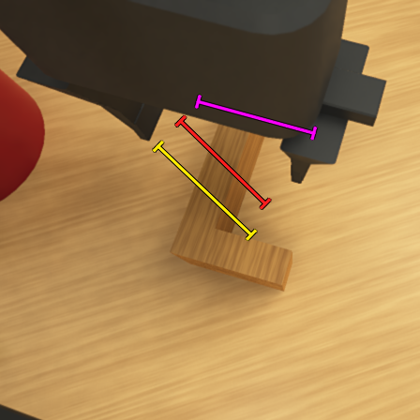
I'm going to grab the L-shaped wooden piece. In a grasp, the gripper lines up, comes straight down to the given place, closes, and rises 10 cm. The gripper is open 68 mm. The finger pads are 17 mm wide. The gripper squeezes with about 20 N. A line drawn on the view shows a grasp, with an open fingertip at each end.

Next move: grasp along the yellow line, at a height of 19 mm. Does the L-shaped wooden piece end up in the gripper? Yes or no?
No
